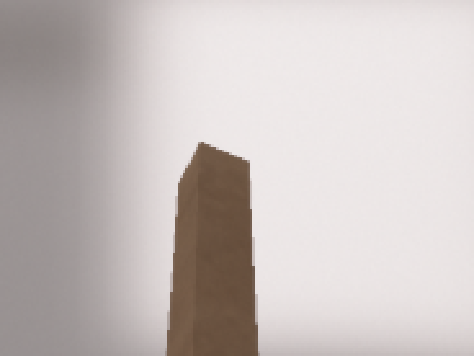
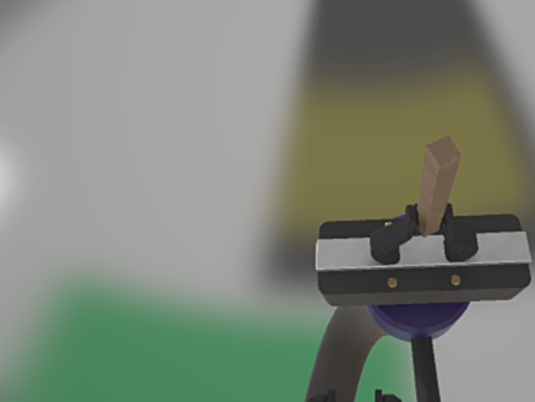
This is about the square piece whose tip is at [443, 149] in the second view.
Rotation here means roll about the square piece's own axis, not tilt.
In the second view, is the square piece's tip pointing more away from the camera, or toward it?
toward
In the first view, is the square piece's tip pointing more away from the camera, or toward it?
away
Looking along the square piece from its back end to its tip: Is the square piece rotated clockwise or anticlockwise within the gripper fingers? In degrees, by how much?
clockwise, 24.8°
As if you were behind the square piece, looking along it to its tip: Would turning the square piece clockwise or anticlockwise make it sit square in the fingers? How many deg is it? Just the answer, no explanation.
anticlockwise, 24.8°
